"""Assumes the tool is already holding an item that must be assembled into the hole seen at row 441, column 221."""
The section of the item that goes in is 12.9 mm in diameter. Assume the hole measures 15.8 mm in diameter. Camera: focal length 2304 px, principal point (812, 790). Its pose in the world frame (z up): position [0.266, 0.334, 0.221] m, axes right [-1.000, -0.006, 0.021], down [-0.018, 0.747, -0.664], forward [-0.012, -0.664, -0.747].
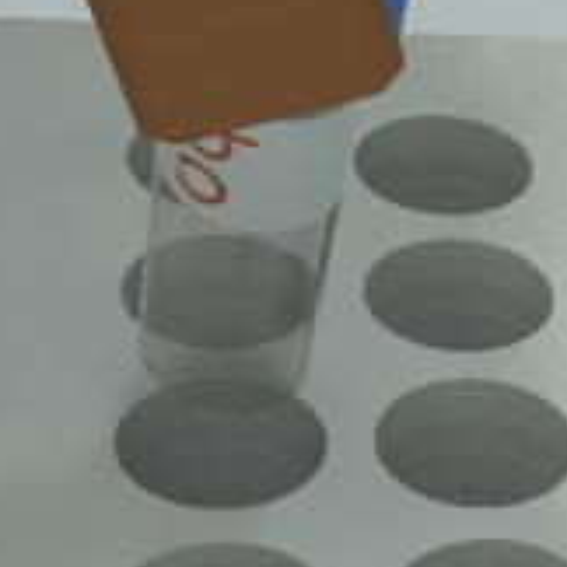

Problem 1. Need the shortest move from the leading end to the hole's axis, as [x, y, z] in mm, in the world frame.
[-1.0, 7.2, 0.0]
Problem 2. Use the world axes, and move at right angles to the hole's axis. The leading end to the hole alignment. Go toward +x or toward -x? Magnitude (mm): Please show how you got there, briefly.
Move to the right ≈ -0.5 mm, along [-0.97, -0.21, -0.12]
Move away from the viewer ≈ -7.3 mm, along [0.21, -0.98, 0.00]
x: -0.5 × -0.97 + -7.3 × 0.21 = -1.0 mm
Answer: -x, 1.0 mm
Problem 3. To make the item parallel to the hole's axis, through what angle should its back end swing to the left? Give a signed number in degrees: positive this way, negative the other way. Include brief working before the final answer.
Leading end at (223, 352)
20 mm back along its center line: (250, 173)
If it were straight, that would be at (210, 124)
The difference has a component of 36.9 px to the right
At about 14.58 px/mm, that's 36.9 / 14.58 = 2.5 mm
Its back end leans asin(2.5 / 20) = 7° that way, so its leading end points to the left
Answer: 7
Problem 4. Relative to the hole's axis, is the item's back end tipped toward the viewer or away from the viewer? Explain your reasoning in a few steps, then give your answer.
If it were straight, the item would be seen about 53° from end-on
It's seen about 39° from end-on
Its back end leans 53 - 39 = 14° toward the viewer, so its leading end points away from the viewer
Answer: Toward
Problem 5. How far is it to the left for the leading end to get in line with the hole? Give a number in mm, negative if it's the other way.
0.5
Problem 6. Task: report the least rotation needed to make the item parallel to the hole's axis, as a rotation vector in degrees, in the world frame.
[12, 10, 2]
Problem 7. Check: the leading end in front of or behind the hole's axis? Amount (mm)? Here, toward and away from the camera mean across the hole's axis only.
Behind, 7.3 mm
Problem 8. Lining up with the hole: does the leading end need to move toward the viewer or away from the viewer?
Toward
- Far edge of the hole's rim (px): (218, 377)
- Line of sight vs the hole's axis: 51°
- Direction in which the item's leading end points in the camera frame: [-0.31, 0.47, 0.83]
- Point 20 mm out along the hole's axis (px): (208, 217)
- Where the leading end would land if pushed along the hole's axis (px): (225, 382)
